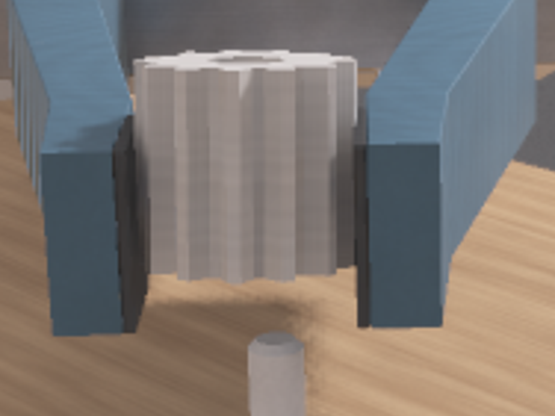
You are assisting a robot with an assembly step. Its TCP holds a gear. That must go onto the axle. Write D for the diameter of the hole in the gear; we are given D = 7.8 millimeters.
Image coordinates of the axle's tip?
(275, 338)
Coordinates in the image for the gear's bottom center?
(247, 262)
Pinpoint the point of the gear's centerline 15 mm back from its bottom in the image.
(245, 116)
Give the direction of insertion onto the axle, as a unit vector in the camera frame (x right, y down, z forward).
[0.03, 0.95, 0.30]
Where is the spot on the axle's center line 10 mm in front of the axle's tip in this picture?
(271, 245)
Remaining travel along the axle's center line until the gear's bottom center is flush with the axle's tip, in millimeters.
8 mm
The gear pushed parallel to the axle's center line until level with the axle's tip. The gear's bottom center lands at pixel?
(250, 332)
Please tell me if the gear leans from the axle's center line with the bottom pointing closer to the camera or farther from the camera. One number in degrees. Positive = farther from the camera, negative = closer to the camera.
-7
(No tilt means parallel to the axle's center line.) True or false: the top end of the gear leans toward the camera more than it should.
False
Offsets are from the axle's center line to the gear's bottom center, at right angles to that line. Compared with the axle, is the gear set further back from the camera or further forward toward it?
Further back
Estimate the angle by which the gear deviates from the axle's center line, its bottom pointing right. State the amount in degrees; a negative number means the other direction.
-2
